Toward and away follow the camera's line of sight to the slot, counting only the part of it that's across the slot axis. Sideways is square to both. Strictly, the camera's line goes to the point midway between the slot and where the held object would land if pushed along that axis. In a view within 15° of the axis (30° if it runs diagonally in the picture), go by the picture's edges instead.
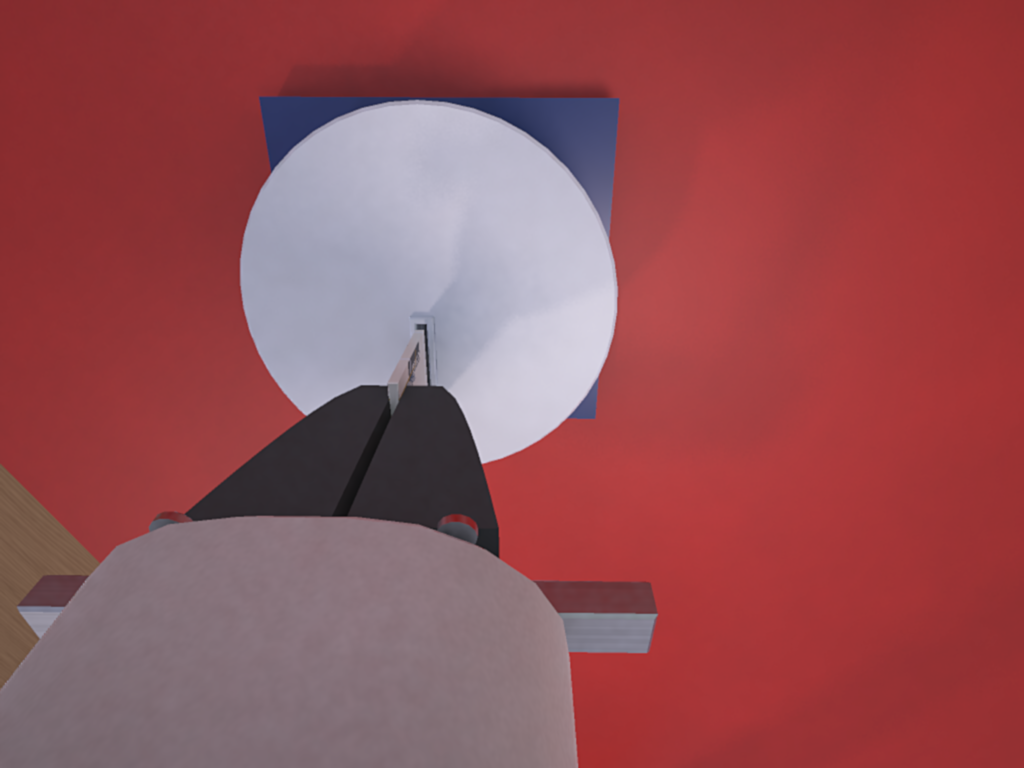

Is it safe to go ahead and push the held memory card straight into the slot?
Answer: Yes. It's lined up and straight, so guide it straight in.
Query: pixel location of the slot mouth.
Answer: [424, 369]
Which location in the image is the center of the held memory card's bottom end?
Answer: [422, 374]
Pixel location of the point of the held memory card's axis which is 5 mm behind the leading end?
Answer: [419, 382]
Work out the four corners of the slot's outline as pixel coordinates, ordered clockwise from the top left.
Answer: [415, 324], [426, 324], [431, 411], [422, 411]
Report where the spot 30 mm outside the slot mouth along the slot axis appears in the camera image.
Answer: [401, 425]
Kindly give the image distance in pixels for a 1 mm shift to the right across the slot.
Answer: 3.9
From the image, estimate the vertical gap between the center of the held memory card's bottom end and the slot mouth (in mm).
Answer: 3.0
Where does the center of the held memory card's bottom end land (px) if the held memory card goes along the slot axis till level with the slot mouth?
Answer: [424, 369]
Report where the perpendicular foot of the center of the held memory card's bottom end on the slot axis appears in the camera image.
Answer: [422, 374]
